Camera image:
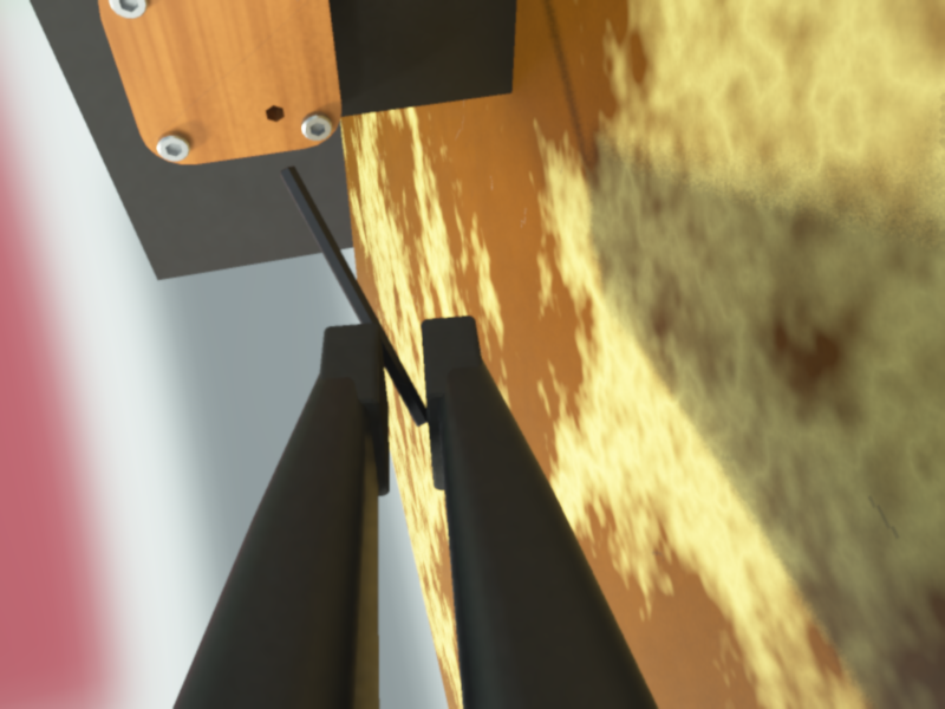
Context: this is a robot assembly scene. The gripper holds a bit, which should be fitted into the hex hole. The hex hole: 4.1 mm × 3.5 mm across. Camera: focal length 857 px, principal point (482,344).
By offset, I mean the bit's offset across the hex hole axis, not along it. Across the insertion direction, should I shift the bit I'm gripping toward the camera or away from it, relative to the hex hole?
I should shift it away from the camera.
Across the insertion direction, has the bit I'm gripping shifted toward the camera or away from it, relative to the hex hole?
It has shifted toward the camera.
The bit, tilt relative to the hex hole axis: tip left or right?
Left
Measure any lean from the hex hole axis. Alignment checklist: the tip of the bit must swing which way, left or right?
right
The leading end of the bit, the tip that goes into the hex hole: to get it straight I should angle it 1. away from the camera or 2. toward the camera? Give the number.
1
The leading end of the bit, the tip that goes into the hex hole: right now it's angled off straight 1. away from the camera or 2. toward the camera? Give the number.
2
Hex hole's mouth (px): (275,113)
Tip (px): (286,170)
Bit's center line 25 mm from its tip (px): (351,289)
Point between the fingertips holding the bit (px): (404,367)
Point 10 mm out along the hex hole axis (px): (280,143)
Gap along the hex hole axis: 22.3 mm
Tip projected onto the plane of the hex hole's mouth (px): (273,101)
